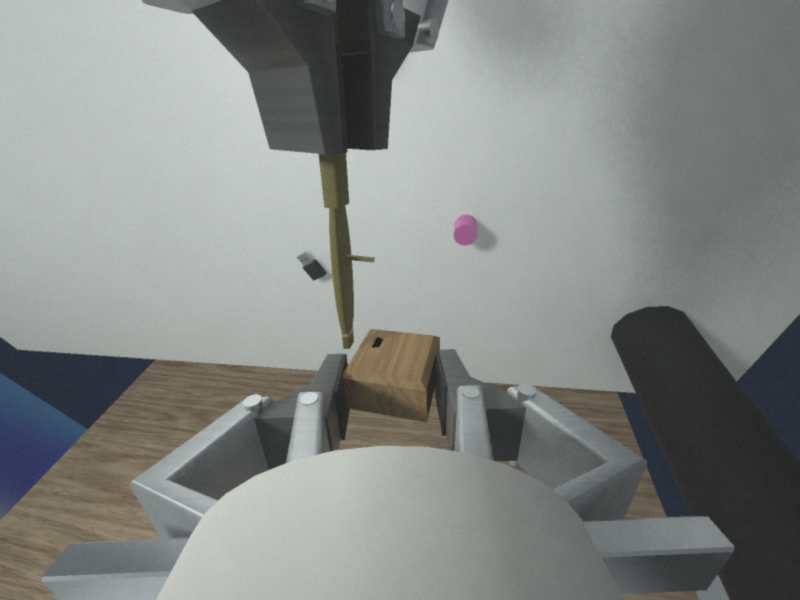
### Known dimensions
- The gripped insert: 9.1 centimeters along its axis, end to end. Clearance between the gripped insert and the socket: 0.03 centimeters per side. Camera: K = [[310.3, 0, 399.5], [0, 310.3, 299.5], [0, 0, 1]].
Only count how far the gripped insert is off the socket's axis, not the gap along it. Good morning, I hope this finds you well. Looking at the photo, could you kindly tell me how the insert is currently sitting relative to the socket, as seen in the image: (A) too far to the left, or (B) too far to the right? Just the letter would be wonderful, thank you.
A
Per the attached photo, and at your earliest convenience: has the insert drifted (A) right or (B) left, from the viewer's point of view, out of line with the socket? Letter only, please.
B
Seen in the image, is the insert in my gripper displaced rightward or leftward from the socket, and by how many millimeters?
Leftward, 10.0 mm
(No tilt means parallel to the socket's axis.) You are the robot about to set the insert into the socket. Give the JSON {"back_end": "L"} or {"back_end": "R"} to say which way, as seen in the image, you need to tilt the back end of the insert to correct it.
{"back_end": "L"}
